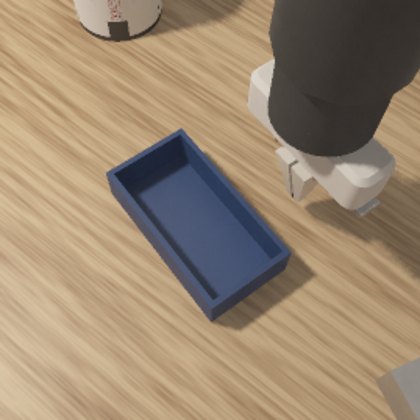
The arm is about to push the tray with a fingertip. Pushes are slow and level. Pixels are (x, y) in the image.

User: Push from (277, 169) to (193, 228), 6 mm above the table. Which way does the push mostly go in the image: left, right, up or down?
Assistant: left

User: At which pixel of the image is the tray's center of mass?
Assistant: (195, 224)

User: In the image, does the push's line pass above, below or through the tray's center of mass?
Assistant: Through it

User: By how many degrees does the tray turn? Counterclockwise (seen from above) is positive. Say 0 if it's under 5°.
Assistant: 0
